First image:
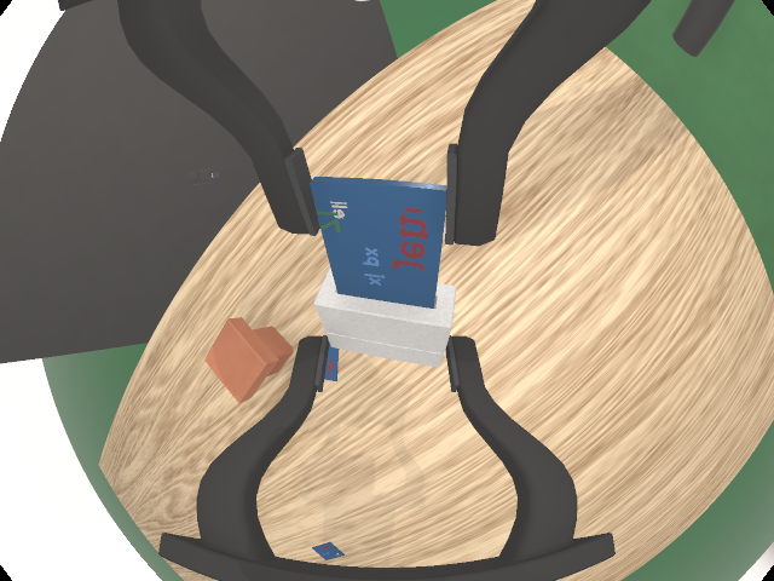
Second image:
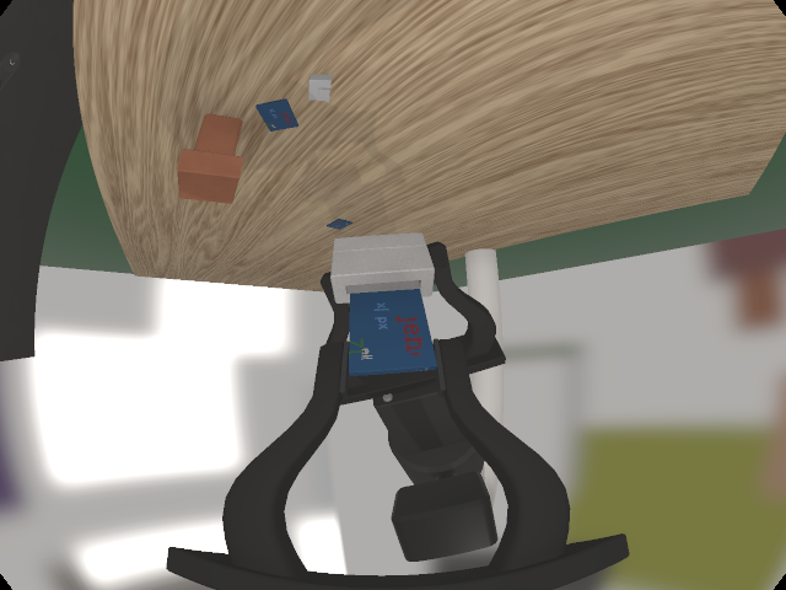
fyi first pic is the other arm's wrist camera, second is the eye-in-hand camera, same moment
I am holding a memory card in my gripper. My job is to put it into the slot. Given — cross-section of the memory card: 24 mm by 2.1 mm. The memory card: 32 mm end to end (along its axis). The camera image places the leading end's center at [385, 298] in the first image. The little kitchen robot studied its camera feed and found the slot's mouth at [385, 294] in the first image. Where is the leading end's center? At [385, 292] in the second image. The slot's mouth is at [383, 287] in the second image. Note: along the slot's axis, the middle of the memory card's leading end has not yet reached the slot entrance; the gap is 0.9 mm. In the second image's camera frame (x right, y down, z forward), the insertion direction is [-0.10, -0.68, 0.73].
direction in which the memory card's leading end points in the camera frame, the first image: [0.04, 0.63, 0.77]
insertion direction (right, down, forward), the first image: [0.04, 0.62, 0.78]
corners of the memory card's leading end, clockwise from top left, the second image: [350, 293], [419, 288], [419, 292], [350, 297]
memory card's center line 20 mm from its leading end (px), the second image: [389, 337]
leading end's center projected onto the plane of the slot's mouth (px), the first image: [385, 300]
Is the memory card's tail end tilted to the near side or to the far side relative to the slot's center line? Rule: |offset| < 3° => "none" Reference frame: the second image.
none
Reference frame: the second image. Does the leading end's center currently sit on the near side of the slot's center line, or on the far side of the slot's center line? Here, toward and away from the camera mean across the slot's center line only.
far side
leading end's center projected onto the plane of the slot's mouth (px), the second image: [385, 291]
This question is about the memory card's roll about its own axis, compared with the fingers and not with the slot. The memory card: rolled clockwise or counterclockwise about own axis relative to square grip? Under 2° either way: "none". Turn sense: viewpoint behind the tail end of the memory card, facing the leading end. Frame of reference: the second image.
none
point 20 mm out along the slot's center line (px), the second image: [388, 331]
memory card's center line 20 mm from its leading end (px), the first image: [380, 235]
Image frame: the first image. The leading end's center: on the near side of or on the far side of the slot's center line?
near side
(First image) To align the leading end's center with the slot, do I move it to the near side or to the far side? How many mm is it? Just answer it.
2.0 mm to the far side
